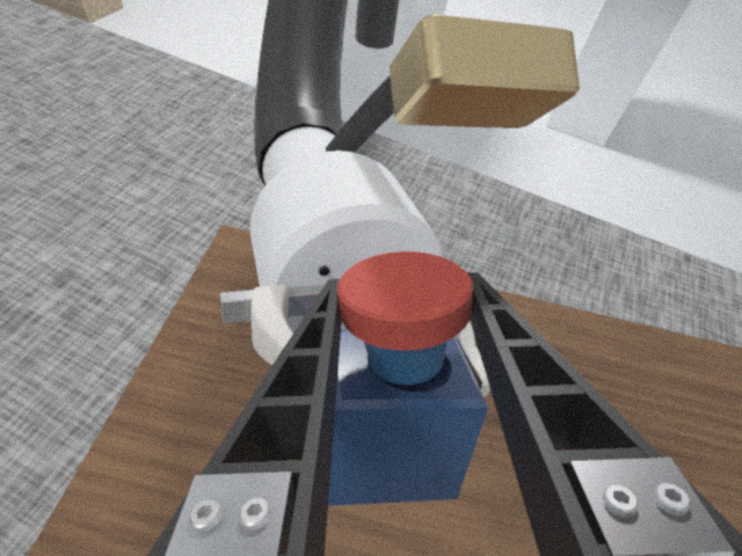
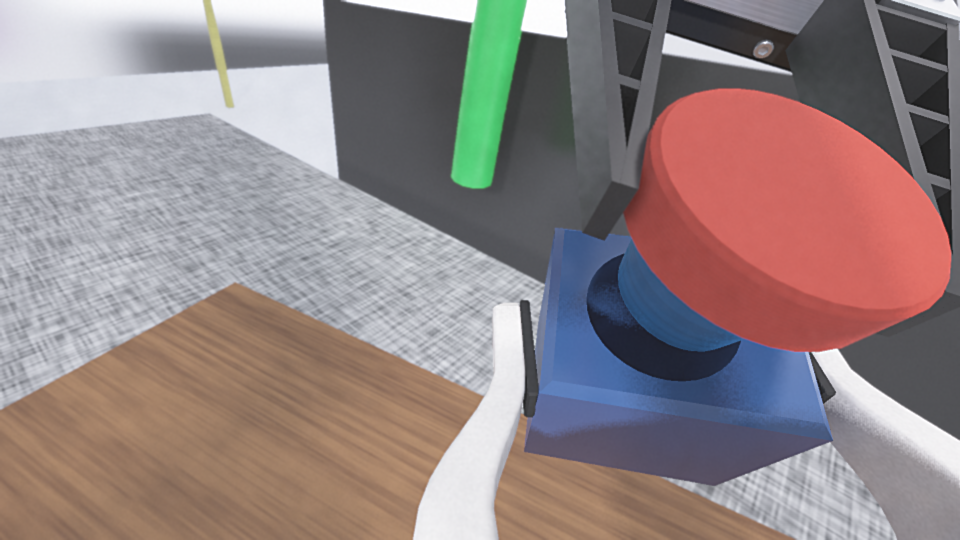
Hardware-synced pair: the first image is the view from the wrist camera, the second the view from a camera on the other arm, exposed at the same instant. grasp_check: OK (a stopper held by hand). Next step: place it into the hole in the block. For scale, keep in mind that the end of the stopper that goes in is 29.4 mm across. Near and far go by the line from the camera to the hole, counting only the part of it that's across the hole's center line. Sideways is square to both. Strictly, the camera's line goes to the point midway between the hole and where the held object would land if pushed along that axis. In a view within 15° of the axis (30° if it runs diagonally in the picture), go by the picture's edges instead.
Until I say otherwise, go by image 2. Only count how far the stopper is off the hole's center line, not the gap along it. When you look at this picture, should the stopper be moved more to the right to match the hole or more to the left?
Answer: left
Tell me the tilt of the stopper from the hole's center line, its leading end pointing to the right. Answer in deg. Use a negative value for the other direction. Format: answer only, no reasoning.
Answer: -9
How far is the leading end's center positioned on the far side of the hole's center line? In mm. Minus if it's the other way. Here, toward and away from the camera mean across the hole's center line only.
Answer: +3.3
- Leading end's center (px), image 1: (405, 358)
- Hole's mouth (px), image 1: (409, 361)
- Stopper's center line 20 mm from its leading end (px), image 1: (405, 310)
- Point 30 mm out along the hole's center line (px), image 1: (424, 288)
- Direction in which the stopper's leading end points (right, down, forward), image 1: [0.05, 0.87, 0.50]
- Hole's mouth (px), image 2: (662, 309)
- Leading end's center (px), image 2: (679, 291)
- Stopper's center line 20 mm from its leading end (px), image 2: (746, 229)
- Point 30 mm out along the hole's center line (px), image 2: (730, 204)
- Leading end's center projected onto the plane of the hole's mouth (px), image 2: (673, 300)
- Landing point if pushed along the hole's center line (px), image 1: (404, 366)
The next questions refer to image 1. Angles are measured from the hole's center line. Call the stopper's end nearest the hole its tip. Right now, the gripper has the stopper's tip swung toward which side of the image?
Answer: Right
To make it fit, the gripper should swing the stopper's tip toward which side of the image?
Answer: Left
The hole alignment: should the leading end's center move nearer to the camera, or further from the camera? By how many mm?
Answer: 3.1 mm further
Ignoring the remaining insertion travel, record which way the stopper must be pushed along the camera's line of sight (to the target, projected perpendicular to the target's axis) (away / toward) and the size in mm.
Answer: Away, 3.1 mm
